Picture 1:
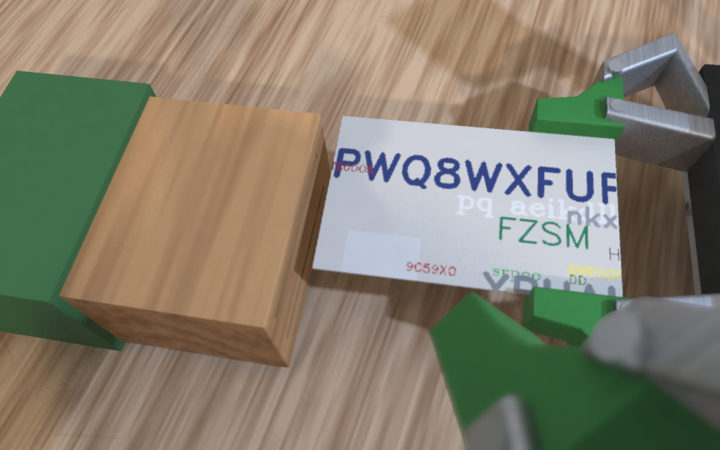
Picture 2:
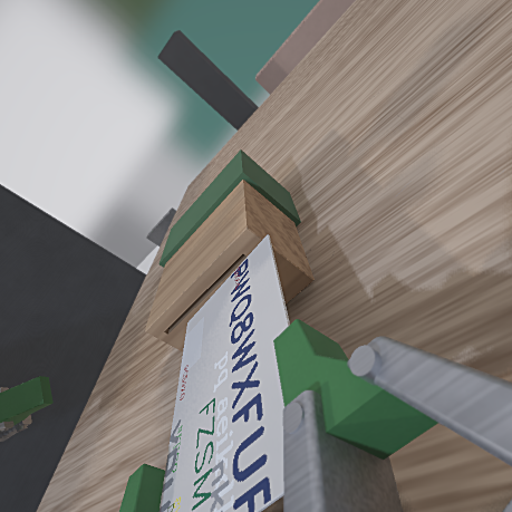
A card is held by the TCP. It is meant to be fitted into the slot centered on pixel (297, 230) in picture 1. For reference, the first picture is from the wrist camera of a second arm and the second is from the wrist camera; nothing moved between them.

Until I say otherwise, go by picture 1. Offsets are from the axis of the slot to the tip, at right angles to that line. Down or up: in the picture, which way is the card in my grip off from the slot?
up

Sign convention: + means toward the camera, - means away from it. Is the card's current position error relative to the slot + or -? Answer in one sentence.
The error is -.

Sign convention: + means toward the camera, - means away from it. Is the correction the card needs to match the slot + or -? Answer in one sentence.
The correction is +.

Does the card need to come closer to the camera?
Yes.
